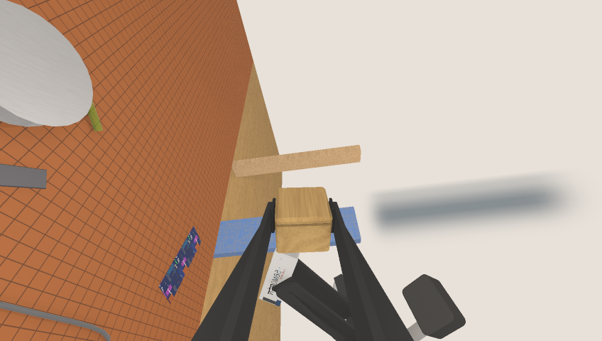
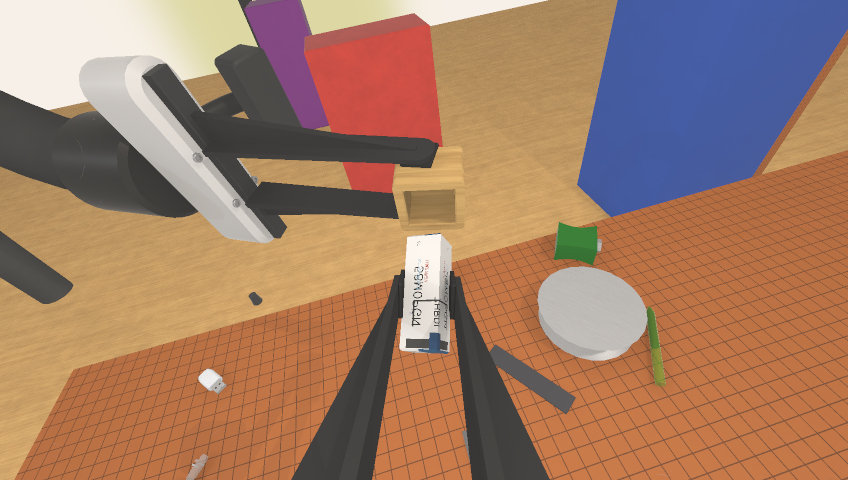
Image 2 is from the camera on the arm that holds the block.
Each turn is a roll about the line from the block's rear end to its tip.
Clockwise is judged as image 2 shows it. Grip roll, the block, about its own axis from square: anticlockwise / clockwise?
Anticlockwise

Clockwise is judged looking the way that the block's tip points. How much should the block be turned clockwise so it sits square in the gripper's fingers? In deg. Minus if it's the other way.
21

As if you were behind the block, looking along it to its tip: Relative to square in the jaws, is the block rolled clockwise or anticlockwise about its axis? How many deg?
21° anticlockwise

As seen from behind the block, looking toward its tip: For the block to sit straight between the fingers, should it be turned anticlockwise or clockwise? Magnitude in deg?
21° clockwise
